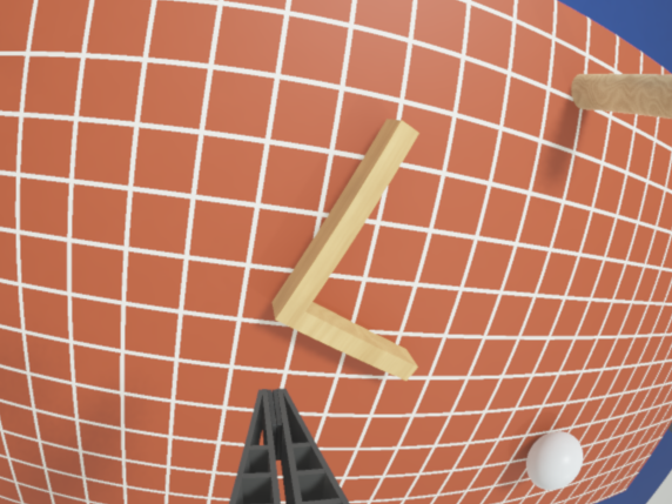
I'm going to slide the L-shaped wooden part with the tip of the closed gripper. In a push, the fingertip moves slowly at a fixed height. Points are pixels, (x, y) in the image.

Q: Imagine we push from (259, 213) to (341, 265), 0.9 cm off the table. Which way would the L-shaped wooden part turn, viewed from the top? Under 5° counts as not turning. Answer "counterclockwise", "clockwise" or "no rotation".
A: no rotation

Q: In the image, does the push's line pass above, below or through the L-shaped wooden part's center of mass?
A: Through it

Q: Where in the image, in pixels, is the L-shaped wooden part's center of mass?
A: (349, 275)

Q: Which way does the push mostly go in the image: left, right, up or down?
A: right
